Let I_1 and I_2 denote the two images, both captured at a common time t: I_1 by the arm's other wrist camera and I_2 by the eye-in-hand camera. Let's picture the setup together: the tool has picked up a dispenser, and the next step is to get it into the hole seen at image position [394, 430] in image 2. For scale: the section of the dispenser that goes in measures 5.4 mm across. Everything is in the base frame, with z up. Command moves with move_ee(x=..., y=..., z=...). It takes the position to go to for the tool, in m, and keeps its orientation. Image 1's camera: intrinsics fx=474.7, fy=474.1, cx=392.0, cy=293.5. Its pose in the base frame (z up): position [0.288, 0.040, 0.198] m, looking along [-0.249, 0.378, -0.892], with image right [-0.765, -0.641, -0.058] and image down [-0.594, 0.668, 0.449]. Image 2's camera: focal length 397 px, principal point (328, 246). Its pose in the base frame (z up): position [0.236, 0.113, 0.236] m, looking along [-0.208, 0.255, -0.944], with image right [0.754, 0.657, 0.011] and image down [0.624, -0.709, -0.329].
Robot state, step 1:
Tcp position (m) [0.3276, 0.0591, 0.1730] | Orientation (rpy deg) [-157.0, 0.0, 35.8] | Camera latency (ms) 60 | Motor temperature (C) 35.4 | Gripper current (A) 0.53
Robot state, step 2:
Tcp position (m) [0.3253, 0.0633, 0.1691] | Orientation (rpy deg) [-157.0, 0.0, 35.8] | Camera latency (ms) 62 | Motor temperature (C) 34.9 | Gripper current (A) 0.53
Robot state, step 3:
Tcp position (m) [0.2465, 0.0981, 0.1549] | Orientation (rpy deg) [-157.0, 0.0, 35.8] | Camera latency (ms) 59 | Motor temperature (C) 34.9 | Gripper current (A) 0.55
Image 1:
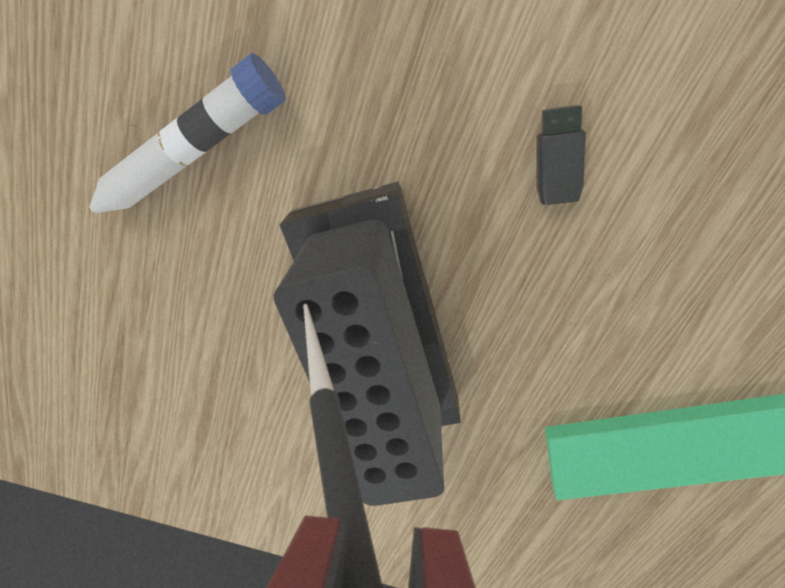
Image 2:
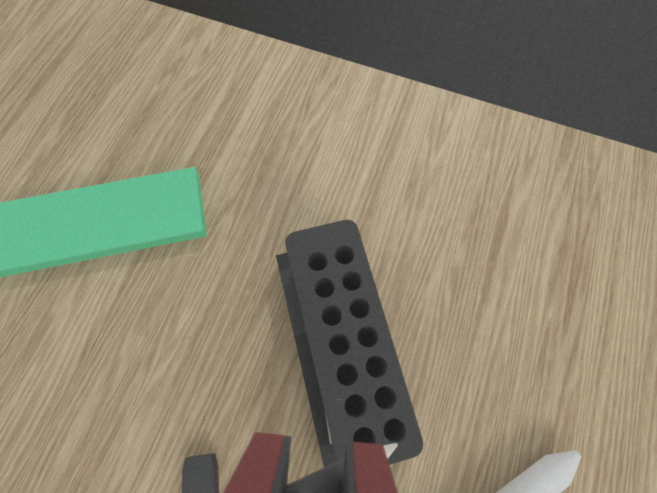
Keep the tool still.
move_ee(x=0.2465, y=0.0981, z=0.1549)

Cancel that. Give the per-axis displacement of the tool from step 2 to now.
[-0.0788, 0.0348, -0.0142]
